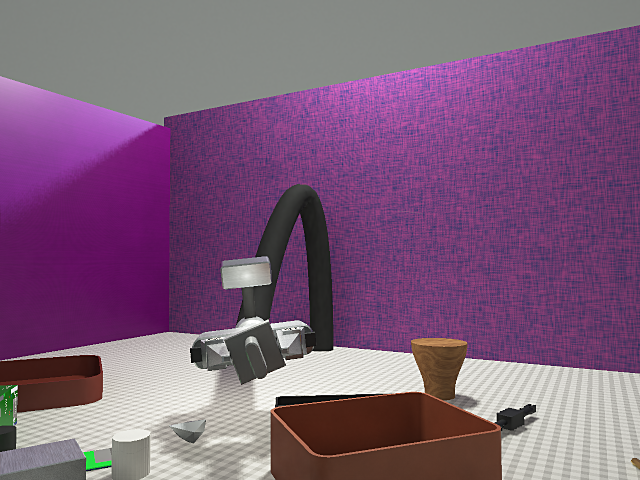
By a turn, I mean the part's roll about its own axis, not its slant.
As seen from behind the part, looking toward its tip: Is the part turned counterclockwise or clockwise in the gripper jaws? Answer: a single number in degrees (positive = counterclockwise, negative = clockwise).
-15
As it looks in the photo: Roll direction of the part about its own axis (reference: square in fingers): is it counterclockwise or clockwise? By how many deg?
15 deg counterclockwise
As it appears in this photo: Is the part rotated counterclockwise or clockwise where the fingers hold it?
counterclockwise
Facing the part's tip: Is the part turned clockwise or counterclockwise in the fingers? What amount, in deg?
15 deg counterclockwise
